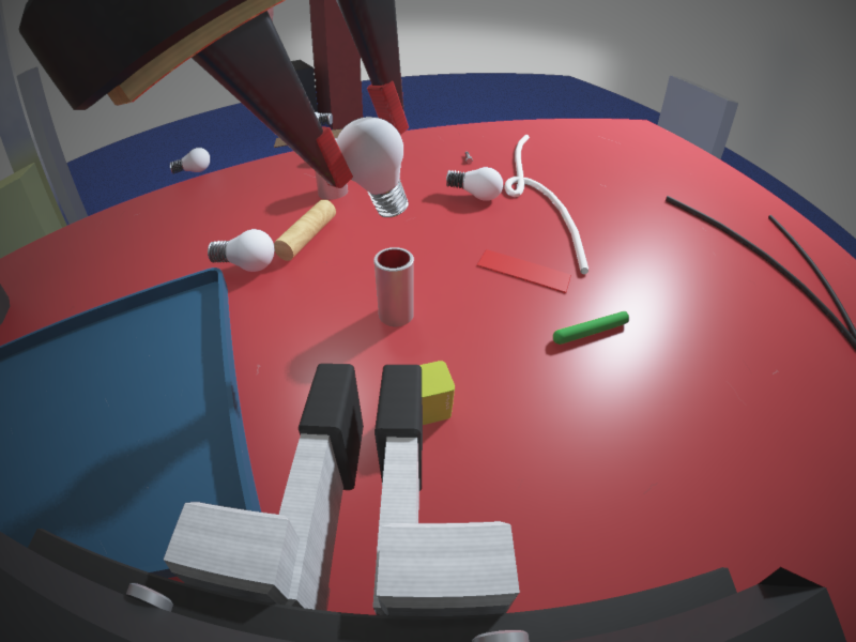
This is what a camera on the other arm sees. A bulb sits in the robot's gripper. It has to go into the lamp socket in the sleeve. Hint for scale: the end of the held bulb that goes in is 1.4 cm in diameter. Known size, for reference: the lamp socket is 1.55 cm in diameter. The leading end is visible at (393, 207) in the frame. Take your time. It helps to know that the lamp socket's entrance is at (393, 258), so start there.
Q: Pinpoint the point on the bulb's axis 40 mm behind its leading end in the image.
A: (359, 129)
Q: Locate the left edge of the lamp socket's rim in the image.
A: (377, 259)
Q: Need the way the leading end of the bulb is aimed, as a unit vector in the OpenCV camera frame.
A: [0.25, 0.53, 0.81]
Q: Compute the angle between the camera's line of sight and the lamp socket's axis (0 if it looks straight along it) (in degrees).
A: 53.8°
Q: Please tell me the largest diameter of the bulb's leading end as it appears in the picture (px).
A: 32 px
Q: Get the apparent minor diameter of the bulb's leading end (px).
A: 19 px
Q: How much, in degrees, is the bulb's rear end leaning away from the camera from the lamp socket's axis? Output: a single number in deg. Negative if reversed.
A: -10.7
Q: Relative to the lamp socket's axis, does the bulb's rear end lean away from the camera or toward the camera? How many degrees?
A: toward, 10.7°
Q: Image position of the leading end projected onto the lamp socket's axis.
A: (391, 206)
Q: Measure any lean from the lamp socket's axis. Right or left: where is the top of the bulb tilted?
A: left
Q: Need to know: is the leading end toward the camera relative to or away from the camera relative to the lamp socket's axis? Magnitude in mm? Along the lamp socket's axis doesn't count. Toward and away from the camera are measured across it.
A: toward, 0.5 mm
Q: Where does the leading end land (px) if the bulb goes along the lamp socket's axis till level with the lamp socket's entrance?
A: (395, 259)
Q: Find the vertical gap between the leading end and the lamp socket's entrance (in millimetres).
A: 27.3 mm
